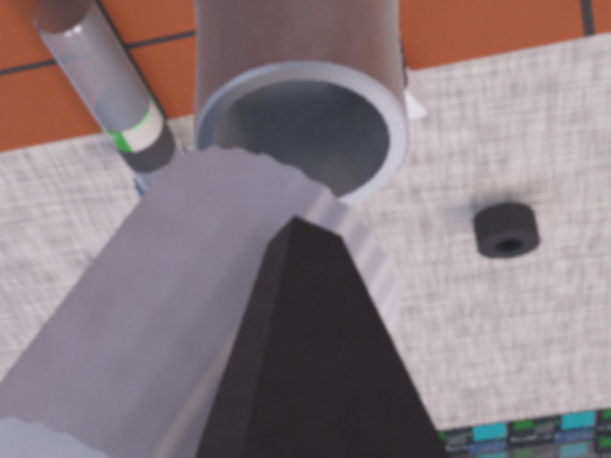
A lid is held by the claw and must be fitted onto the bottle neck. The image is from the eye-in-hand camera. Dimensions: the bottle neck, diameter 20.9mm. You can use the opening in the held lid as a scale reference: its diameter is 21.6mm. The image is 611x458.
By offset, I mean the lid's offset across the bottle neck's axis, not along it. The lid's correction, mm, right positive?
3 mm
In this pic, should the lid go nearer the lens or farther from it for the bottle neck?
Nearer
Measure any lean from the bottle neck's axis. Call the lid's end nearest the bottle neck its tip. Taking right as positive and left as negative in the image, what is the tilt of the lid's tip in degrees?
28°
